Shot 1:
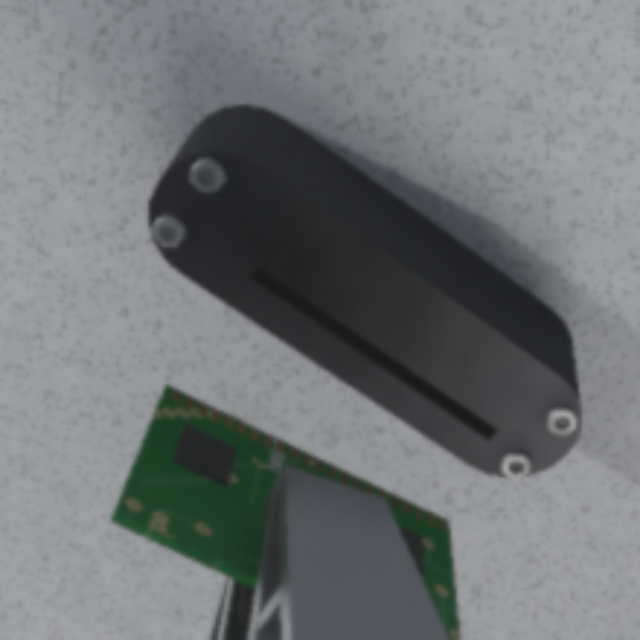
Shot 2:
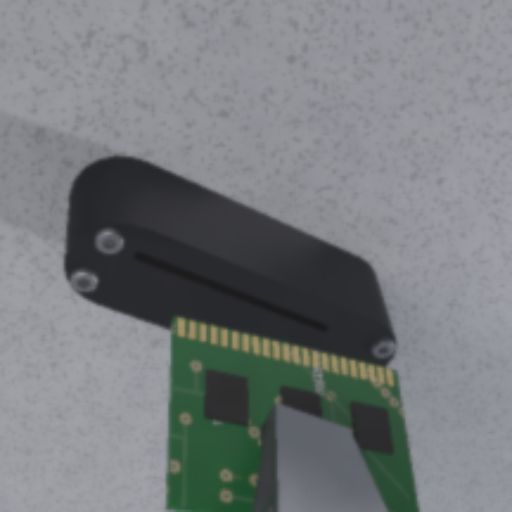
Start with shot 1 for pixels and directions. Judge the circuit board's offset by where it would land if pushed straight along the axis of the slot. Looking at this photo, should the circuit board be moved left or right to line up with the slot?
It should be moved right.
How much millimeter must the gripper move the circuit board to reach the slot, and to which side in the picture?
7 mm to the right
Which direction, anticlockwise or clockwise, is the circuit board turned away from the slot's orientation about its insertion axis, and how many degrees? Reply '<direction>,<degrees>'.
anticlockwise,8
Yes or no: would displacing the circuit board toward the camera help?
Yes
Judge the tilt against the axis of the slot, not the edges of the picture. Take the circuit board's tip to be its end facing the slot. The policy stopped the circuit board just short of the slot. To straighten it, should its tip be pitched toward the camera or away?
Its tip should be pitched toward the camera.
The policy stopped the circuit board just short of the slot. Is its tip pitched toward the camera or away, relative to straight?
Its tip is pitched away from the camera.
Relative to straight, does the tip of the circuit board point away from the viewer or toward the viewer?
away
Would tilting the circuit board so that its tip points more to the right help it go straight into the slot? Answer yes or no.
yes
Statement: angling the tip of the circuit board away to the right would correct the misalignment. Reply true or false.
true
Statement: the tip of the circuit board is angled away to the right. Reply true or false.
false
